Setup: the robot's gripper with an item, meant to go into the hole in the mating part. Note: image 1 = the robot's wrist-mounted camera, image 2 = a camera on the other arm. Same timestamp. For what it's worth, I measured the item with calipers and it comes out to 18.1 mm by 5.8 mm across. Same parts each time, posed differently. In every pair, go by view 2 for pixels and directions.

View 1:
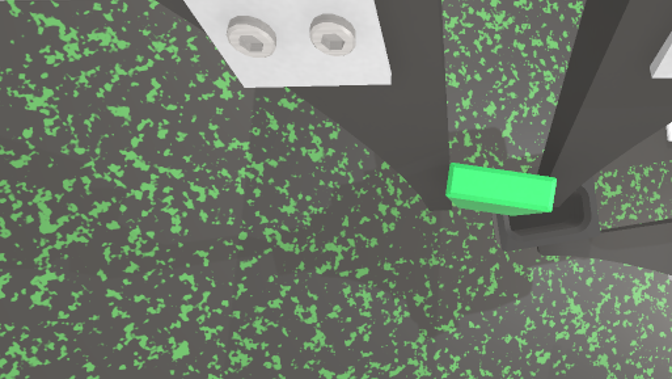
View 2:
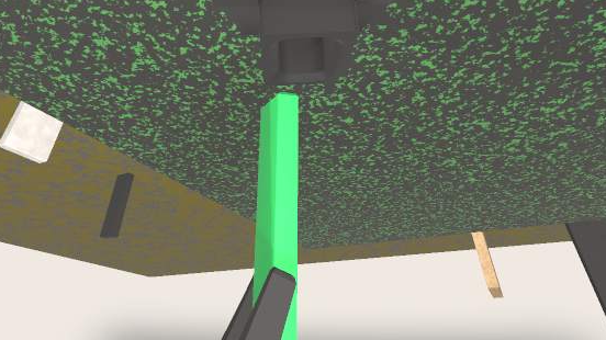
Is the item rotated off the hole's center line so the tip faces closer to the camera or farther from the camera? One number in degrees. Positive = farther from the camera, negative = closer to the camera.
-1
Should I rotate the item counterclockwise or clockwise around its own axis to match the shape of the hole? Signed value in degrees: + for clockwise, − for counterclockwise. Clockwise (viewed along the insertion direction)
-18
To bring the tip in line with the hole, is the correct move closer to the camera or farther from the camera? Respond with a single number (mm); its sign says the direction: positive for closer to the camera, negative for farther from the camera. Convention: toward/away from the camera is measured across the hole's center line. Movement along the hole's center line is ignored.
+19.0
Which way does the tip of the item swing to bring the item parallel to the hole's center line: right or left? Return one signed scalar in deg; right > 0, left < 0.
-4
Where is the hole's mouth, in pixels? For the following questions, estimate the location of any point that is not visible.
(304, 63)
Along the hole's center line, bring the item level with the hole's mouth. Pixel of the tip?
(277, 88)

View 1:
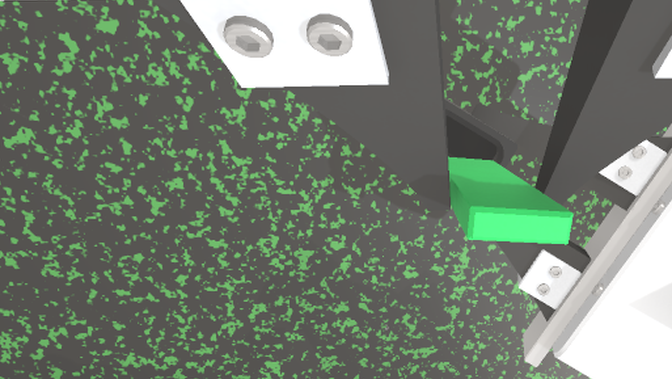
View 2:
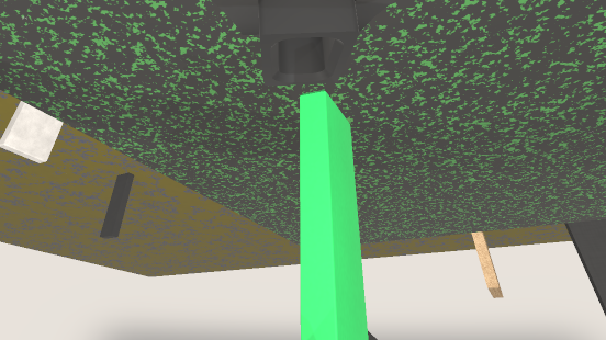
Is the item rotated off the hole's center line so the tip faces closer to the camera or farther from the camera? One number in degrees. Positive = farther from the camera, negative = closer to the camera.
+11
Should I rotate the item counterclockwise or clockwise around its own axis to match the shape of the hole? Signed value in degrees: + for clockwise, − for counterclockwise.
+25
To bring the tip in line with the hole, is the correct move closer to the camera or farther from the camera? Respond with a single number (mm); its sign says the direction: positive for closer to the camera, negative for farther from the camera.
-3.9
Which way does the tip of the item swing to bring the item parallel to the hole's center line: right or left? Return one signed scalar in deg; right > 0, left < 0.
-3
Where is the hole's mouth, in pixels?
(304, 63)
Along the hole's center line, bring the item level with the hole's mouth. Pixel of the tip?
(321, 55)

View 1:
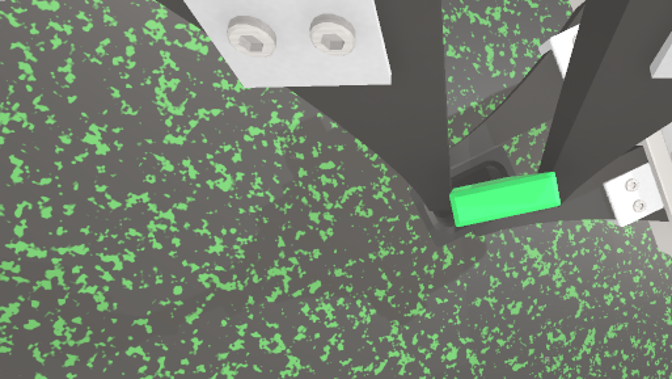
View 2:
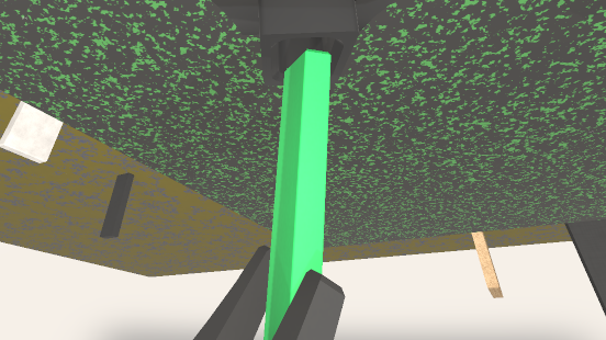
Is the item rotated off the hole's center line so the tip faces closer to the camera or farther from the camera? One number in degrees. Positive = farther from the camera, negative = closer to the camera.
-4
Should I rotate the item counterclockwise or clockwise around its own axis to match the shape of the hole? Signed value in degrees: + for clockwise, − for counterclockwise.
-14
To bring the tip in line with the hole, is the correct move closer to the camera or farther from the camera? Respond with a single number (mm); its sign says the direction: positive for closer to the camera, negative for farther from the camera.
-4.4
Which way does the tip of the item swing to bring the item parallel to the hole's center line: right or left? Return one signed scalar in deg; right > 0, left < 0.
-7
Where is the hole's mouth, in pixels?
(304, 63)
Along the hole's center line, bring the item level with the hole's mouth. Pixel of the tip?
(305, 56)

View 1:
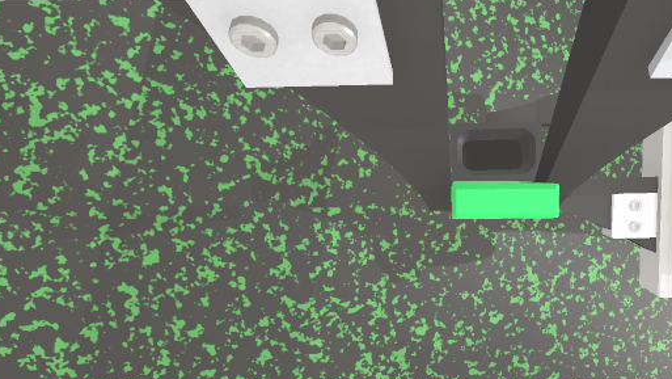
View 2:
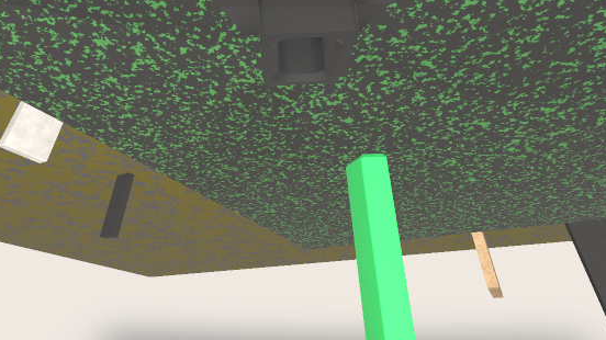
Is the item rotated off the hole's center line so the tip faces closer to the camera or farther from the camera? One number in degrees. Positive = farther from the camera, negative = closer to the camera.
0
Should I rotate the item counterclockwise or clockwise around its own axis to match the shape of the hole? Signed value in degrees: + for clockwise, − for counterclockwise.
-1
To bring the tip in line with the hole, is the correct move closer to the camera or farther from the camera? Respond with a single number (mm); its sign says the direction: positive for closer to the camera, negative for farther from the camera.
+9.1
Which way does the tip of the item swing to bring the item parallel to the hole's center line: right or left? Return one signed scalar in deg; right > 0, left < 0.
+1
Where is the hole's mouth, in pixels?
(304, 63)
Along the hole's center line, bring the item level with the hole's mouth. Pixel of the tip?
(352, 71)

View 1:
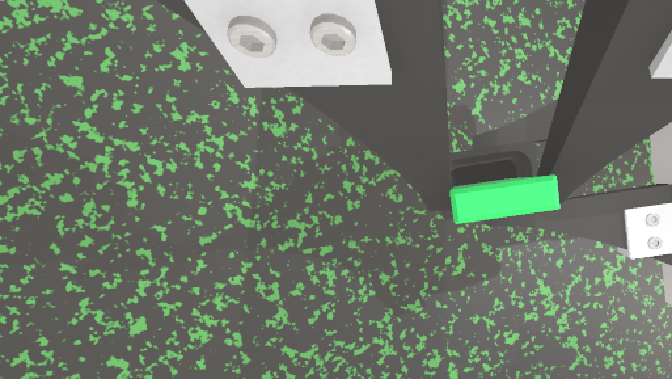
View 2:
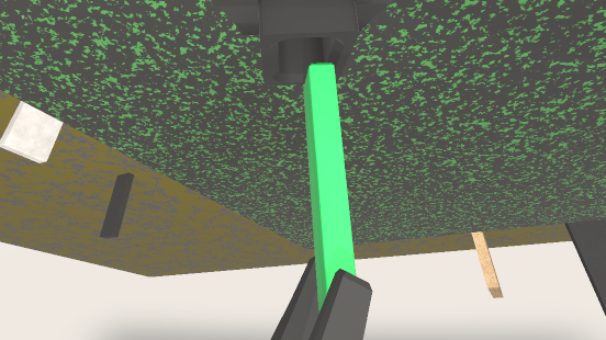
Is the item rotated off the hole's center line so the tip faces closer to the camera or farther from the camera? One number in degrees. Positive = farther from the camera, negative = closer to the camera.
0
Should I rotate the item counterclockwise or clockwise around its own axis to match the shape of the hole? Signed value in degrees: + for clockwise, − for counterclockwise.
-1
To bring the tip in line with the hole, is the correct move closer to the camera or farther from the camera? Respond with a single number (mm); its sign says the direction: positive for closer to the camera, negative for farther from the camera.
+3.0
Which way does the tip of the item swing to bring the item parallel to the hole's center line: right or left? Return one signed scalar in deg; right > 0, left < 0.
0
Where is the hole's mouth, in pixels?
(304, 63)
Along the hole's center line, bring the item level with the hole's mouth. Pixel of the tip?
(316, 66)
